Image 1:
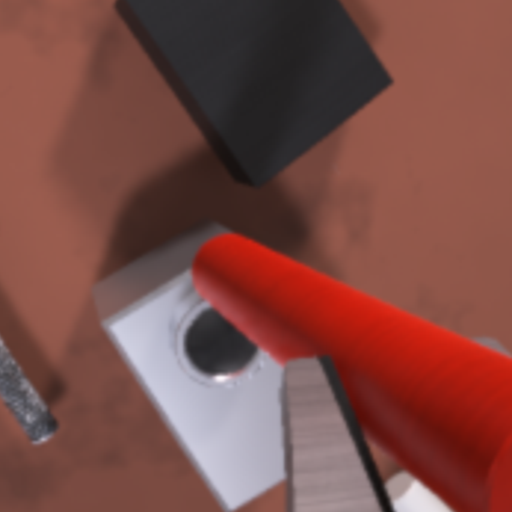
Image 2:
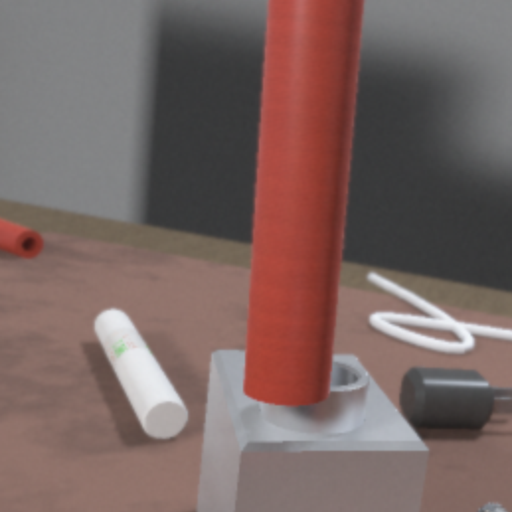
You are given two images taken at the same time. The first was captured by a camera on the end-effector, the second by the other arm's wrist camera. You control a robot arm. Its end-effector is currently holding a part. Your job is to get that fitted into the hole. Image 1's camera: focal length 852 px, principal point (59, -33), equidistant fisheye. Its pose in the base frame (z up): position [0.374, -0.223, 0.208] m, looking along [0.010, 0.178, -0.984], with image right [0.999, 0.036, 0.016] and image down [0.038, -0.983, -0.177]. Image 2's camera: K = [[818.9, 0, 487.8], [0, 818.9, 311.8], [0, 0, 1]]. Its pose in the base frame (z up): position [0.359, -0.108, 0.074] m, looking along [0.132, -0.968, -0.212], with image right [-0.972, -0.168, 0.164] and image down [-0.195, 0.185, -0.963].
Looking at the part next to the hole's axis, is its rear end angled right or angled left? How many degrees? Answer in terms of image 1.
right, 2°
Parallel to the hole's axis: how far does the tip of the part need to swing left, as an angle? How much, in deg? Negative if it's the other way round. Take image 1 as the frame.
-2
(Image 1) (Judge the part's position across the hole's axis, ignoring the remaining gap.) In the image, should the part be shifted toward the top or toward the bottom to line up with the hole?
Toward the bottom
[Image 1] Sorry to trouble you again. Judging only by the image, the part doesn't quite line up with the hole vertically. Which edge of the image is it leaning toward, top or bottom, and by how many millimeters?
Top, 17 mm
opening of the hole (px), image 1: (223, 341)
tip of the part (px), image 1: (227, 270)
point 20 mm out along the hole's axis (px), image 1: (243, 364)
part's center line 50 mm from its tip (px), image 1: (299, 316)
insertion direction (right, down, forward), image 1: [-0.02, 0.18, 0.98]
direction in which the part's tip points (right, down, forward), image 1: [-0.06, 0.18, 0.98]
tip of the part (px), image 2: (286, 391)
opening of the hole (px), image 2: (317, 371)
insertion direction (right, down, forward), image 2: [-0.16, 0.96, 0.21]
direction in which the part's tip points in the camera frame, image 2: [-0.12, 0.97, 0.21]
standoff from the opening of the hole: 0 mm
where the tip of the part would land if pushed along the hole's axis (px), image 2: (286, 393)
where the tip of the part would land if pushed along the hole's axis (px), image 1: (227, 269)
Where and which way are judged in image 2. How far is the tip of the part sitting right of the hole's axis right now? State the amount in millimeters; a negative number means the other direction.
-6
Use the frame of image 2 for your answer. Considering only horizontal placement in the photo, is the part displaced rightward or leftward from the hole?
It's displaced leftward.
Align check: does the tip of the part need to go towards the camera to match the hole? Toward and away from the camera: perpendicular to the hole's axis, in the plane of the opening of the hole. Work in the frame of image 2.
no
